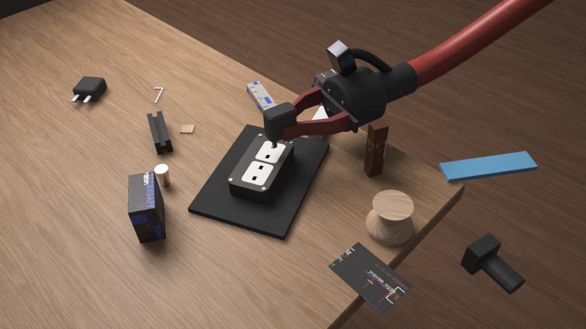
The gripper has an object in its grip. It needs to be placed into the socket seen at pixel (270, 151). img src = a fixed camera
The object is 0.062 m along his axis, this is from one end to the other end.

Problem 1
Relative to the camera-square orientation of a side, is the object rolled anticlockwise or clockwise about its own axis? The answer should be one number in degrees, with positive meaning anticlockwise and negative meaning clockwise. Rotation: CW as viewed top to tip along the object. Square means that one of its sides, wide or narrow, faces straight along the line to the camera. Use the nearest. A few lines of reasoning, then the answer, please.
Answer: Across its tip, its midline runs from x=272, y=148 to x=290, y=141
Square to the camera, that would run from x=271, y=145 to x=291, y=144
So it's rolled about 27° anticlockwise
Answer: +27
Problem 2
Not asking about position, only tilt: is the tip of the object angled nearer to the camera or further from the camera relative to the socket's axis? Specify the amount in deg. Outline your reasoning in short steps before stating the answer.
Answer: If it were straight, the object would be seen about 48° from end-on
It's seen about 48° from end-on
Its top leans 48 - 48 = 0°
Answer: 0°
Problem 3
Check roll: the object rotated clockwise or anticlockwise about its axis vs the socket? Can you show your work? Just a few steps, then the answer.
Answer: Across its tip, its midline runs from x=272, y=148 to x=290, y=141
Matched to the socket, that would run from x=277, y=151 to x=285, y=138
So it's rolled about 38° clockwise
Answer: clockwise
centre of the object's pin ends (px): x=281, y=144
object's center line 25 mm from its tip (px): x=280, y=131
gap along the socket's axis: 12.3 mm
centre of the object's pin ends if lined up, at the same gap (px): x=270, y=145
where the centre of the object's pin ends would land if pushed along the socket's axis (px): x=281, y=151
